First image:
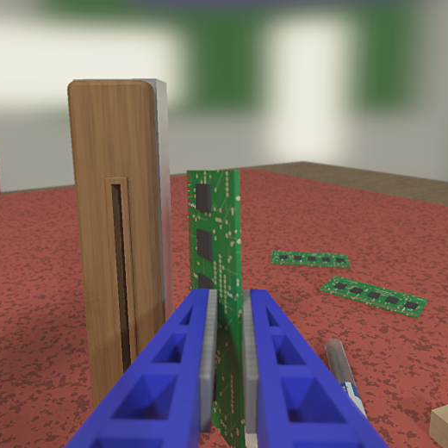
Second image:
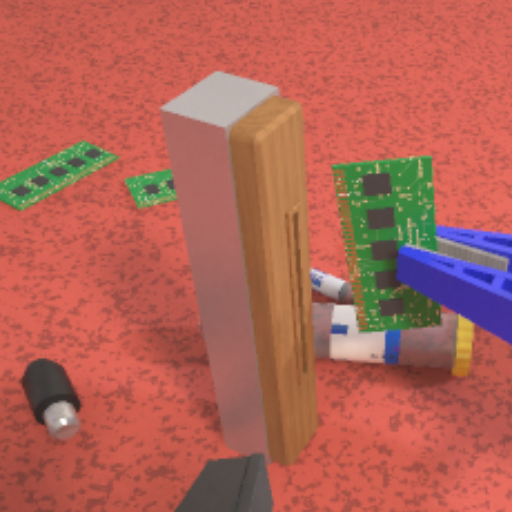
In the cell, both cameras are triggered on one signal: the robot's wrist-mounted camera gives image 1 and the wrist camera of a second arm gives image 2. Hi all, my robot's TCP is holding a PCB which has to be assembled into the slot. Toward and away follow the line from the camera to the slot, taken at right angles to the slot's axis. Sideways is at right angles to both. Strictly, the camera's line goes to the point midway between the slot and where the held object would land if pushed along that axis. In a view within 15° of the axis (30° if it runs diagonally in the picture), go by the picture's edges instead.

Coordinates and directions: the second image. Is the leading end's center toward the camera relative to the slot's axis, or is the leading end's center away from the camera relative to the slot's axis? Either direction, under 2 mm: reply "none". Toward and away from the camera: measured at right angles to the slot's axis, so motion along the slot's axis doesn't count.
away

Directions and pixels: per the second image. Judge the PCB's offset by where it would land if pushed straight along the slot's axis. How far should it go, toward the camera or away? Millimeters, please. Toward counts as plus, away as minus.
+14 mm

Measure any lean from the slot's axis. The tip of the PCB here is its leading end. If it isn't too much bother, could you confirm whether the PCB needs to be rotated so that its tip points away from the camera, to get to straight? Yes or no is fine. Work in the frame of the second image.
Yes

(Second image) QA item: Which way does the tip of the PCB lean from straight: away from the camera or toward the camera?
The tip leans 15° toward the camera.

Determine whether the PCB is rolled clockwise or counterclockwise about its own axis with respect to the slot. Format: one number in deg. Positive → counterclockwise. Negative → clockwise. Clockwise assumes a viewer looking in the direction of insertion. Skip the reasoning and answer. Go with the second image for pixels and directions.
-1

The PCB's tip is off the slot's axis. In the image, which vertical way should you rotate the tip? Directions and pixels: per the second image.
Up

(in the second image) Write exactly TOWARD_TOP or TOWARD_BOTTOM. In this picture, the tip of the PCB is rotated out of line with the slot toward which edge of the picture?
TOWARD_BOTTOM

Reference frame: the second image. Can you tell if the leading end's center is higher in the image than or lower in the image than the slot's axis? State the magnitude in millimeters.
higher, 22 mm

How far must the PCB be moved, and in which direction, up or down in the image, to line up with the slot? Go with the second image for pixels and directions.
22 mm down
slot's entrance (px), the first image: (122, 292)
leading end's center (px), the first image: (192, 284)
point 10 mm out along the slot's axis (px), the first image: (114, 306)
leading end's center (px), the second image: (346, 256)
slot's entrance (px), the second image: (300, 302)
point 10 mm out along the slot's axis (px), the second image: (325, 311)
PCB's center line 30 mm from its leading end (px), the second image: (425, 249)
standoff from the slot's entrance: 6 mm
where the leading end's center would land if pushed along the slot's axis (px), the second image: (333, 252)
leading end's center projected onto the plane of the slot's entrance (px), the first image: (193, 277)

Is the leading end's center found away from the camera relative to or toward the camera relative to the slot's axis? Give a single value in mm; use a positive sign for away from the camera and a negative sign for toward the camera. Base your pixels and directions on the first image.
-15

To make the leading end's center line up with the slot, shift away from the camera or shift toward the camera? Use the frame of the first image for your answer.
away
